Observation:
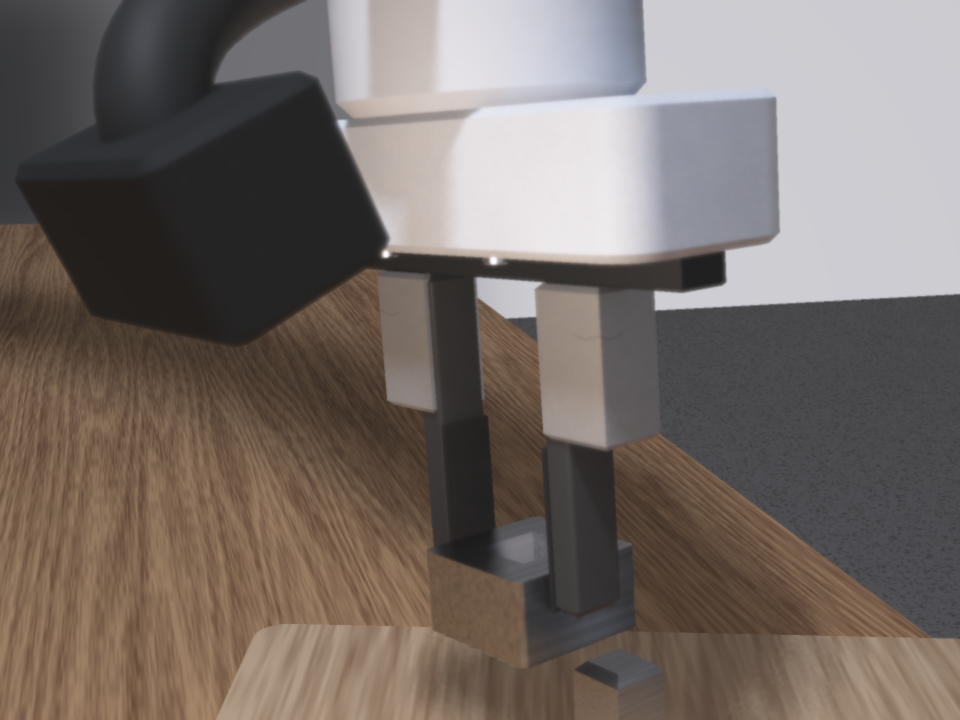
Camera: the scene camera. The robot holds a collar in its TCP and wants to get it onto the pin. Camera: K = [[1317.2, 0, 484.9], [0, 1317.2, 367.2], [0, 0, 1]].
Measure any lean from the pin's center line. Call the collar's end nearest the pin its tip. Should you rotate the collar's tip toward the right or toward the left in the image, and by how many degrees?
Toward the left, 2°
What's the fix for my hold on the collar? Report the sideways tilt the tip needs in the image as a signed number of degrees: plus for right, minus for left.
-2°
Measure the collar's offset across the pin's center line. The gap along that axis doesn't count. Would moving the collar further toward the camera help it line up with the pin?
Yes
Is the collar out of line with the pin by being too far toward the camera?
No
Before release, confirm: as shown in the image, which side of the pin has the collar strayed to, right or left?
Left
